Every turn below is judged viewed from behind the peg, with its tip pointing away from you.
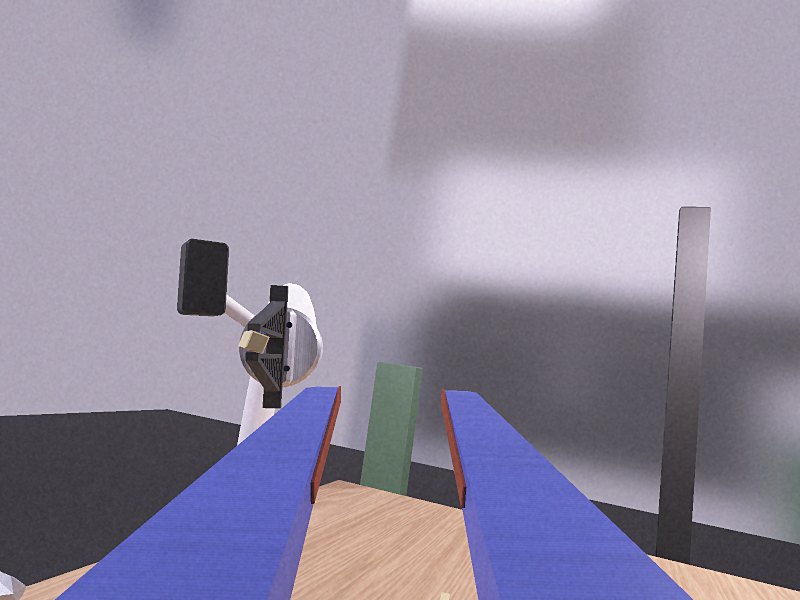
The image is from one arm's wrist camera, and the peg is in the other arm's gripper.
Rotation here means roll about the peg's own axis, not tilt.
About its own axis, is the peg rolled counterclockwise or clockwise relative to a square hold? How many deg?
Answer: 18° counterclockwise
